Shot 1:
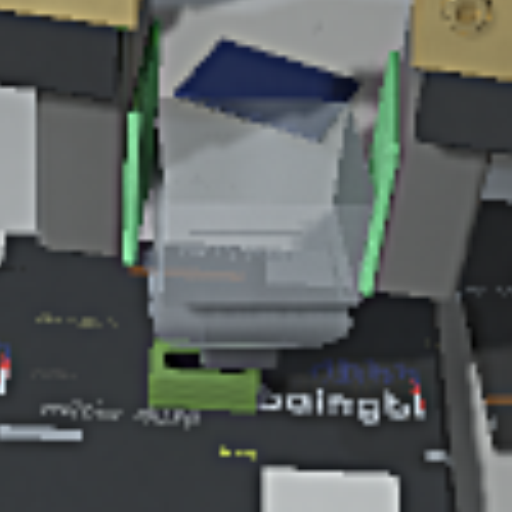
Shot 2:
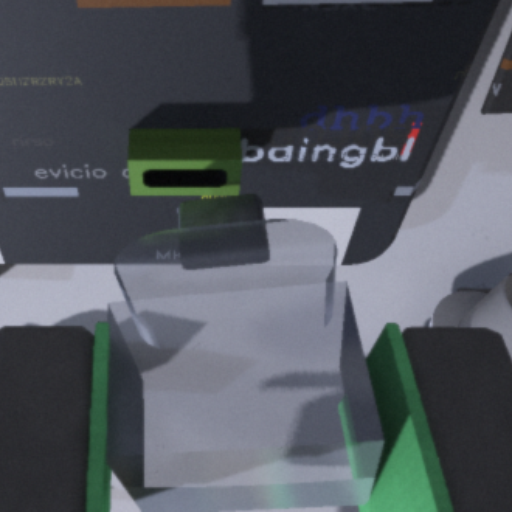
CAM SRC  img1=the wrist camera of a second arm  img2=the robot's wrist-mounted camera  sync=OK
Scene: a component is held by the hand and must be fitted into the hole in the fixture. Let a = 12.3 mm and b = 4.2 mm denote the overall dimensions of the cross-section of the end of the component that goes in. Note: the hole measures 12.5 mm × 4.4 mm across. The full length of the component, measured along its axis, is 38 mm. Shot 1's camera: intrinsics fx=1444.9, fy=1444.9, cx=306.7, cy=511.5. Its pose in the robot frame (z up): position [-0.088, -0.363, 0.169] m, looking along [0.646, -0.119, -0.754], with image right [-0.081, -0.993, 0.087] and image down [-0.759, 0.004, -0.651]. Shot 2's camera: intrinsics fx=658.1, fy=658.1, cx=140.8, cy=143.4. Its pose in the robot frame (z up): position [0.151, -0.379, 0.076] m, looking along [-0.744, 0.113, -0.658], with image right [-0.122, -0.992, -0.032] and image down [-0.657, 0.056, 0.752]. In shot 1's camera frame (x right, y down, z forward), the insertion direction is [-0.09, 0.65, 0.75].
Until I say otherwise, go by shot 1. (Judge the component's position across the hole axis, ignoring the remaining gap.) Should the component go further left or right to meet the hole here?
left
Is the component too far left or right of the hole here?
right
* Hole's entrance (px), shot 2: (184, 178)
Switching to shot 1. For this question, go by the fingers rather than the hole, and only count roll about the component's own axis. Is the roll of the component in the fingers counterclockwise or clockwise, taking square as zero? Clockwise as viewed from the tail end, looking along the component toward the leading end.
Counterclockwise
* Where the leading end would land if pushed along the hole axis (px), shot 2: (218, 188)
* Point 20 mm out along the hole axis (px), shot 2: (186, 301)
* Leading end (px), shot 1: (239, 359)
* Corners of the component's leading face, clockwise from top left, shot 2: (178, 201), (259, 192), (260, 209), (182, 217)
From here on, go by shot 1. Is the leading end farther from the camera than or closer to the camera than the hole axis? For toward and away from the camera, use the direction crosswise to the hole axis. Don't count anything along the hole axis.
Closer
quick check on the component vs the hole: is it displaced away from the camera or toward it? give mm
toward the camera, 2.4 mm
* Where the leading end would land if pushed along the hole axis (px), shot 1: (238, 374)
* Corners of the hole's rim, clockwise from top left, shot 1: (165, 349), (245, 354), (245, 373), (163, 369)
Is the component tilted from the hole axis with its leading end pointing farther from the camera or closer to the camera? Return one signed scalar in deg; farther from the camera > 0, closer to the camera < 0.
-1
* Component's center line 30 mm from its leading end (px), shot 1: (257, 196)
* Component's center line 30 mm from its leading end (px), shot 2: (240, 412)
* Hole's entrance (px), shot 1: (205, 361)
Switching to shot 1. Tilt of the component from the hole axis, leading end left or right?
Left
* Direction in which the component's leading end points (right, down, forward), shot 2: [0.00, -0.74, 0.67]
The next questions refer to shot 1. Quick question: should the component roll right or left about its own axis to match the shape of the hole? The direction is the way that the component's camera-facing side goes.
Left
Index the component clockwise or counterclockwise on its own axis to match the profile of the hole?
Clockwise
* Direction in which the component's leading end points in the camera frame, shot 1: [-0.12, 0.66, 0.74]
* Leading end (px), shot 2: (219, 205)
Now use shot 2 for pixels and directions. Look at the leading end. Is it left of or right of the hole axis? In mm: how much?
Right, 5.0 mm
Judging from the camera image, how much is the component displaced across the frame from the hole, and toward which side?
5.0 mm toward the right
